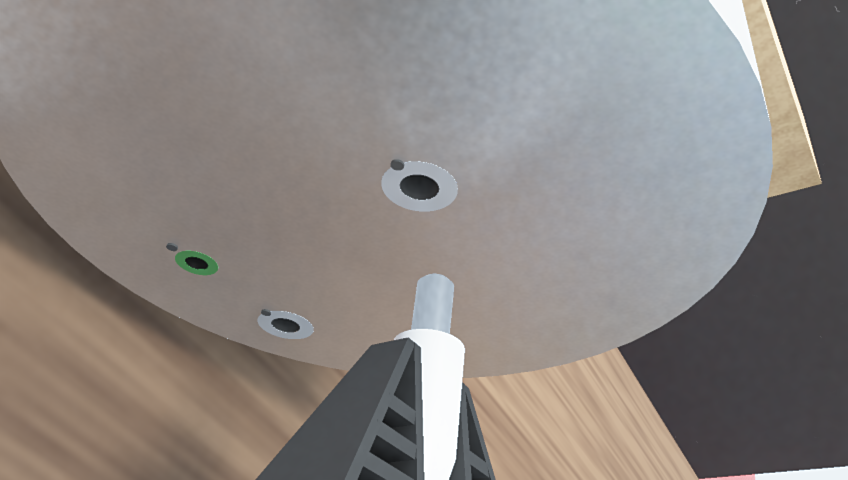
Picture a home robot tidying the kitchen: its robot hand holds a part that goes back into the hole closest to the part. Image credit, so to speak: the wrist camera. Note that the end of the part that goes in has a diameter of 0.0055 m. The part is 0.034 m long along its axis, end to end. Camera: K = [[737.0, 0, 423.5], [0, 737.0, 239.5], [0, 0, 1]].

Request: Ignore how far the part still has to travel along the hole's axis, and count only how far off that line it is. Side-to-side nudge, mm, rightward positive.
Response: -4.3 mm

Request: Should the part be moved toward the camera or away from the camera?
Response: toward the camera

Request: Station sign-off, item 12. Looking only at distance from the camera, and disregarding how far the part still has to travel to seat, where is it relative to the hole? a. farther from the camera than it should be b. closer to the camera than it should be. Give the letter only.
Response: a
